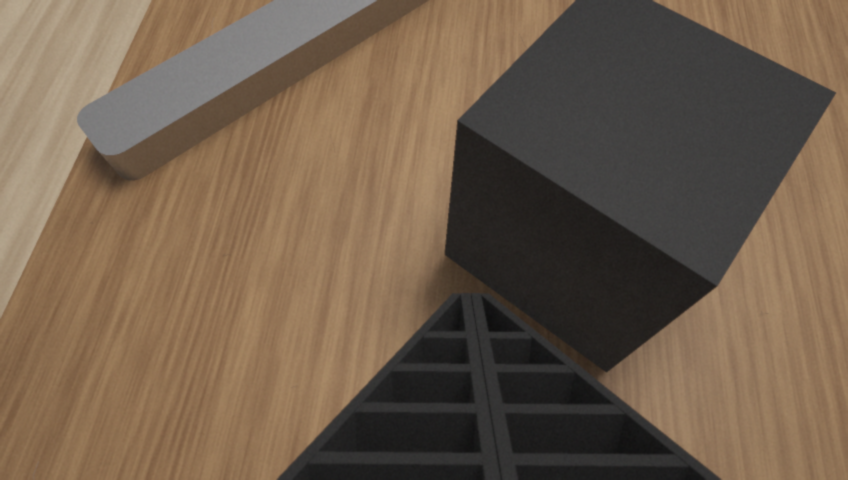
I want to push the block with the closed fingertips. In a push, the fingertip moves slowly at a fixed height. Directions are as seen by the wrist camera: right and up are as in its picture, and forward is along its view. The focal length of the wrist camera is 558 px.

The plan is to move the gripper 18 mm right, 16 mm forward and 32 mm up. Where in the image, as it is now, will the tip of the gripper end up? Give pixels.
[537, 175]

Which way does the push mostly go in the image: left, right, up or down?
up

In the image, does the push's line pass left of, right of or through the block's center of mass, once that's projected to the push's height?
Left of it

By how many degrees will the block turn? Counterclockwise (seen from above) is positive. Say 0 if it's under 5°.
-15
